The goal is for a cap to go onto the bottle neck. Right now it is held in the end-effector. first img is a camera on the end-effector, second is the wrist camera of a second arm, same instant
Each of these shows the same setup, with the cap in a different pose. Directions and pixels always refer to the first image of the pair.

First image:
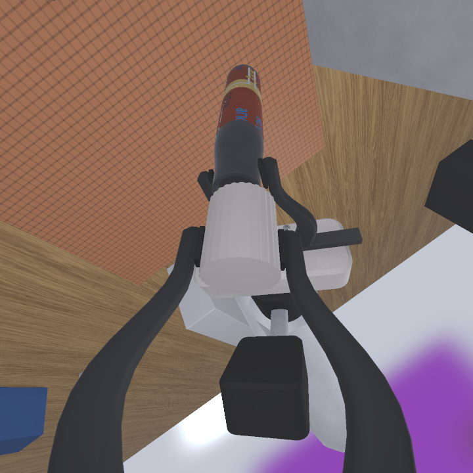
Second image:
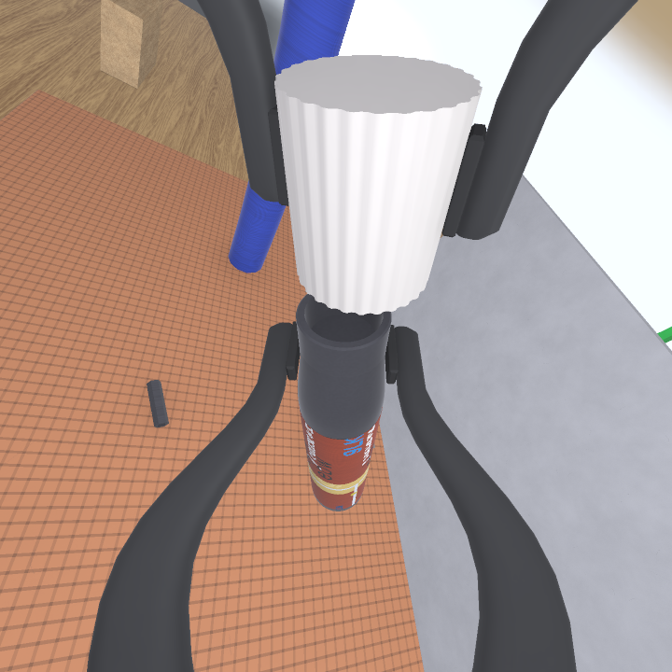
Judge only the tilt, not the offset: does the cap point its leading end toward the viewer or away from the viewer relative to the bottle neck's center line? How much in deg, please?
2 degrees toward

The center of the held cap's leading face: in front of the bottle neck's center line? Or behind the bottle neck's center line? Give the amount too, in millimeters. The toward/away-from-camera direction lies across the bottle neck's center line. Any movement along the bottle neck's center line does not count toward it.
3 mm in front

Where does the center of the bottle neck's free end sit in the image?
(236, 192)

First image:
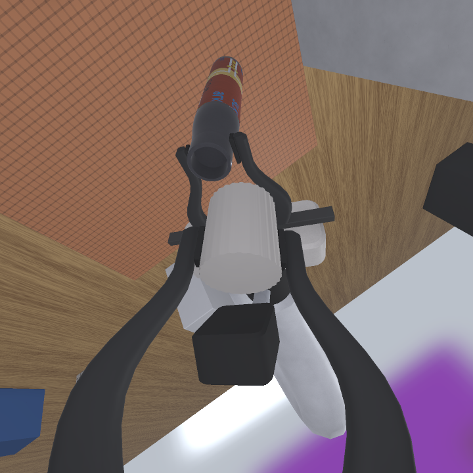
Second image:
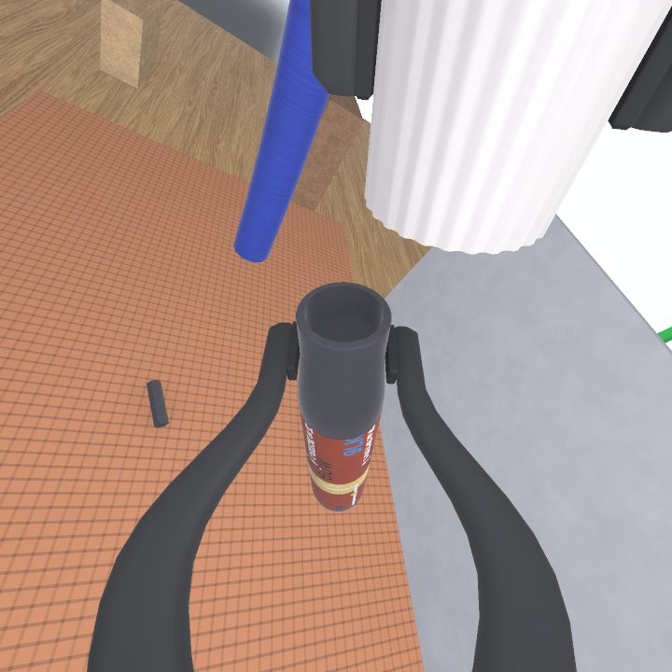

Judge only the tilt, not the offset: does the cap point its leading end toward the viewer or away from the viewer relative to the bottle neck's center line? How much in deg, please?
1 degree away

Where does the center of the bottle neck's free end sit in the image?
(209, 163)

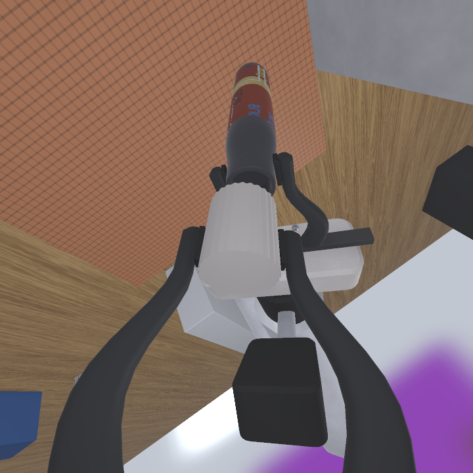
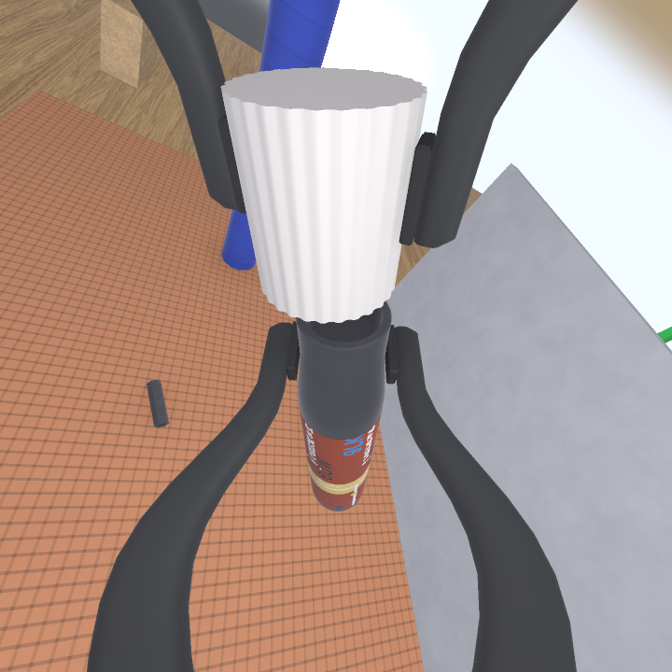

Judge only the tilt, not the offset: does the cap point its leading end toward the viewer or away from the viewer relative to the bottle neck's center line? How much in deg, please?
2 degrees away

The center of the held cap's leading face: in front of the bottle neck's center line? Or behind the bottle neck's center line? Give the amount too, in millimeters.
2 mm behind

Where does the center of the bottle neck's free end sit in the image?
(250, 188)

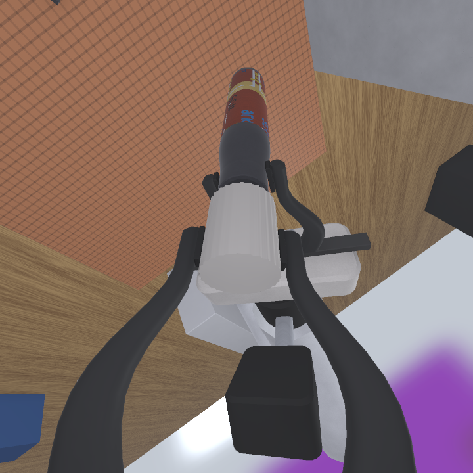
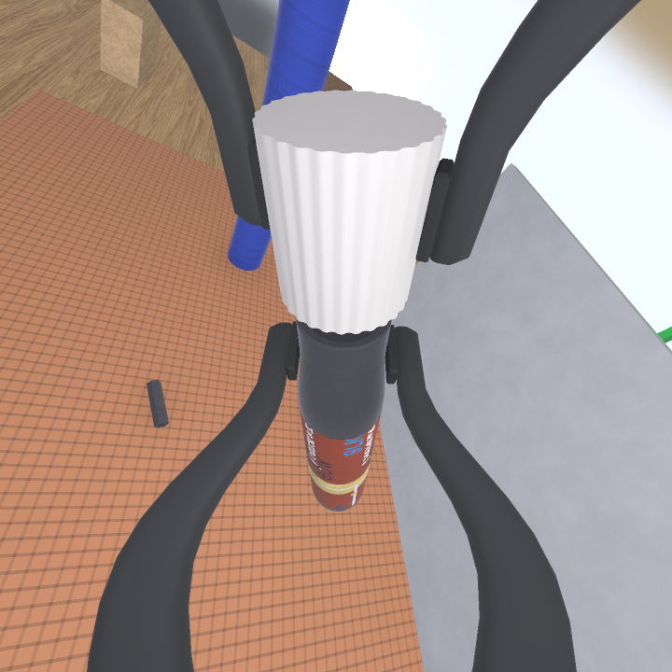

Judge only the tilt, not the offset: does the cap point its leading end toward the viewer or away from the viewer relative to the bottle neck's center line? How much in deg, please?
0 degrees

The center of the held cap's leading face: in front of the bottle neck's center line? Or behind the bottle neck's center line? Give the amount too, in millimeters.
0 mm

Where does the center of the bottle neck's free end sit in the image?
(243, 196)

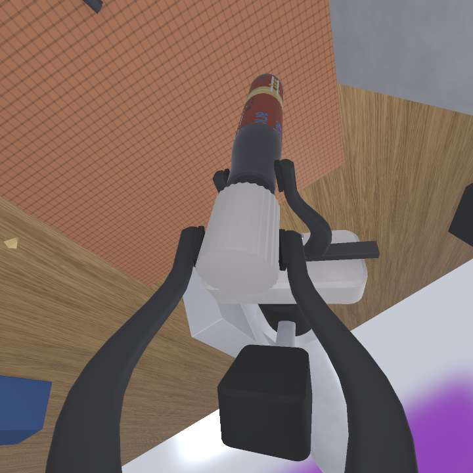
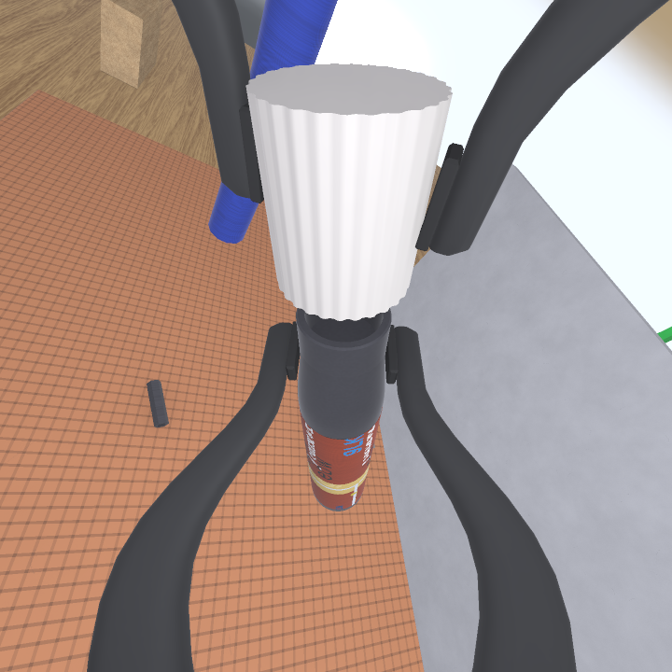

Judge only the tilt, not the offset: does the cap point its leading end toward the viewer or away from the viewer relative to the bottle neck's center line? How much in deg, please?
0 degrees

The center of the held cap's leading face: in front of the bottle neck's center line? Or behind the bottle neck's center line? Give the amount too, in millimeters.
0 mm

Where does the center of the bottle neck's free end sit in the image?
(250, 192)

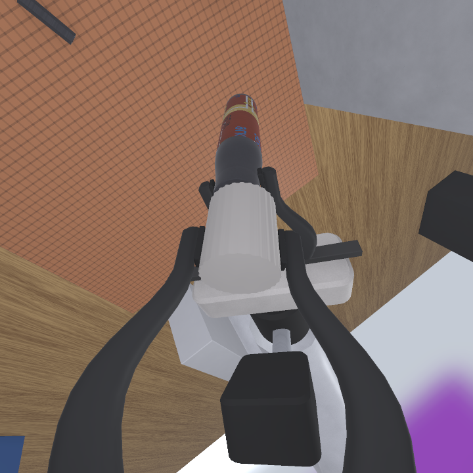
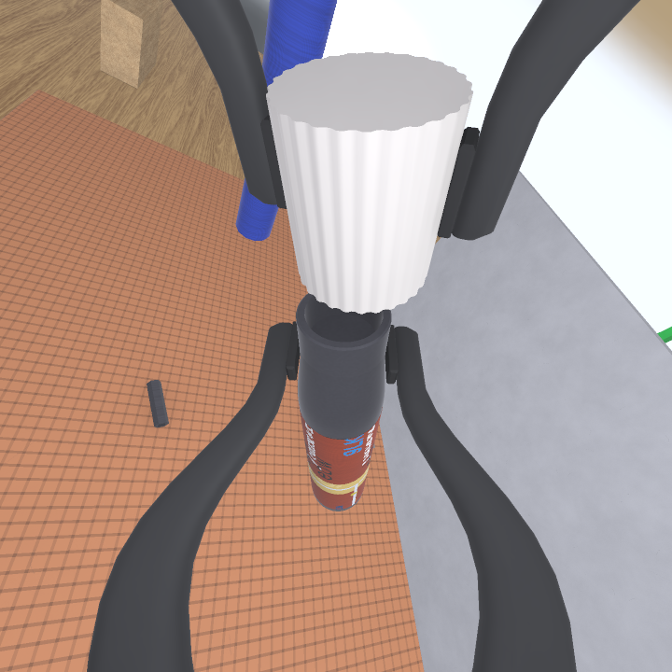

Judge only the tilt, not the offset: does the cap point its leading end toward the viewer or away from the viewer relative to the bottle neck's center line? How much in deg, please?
6 degrees toward

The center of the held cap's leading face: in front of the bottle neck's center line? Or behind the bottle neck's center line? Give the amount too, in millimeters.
4 mm in front

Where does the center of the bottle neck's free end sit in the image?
(236, 199)
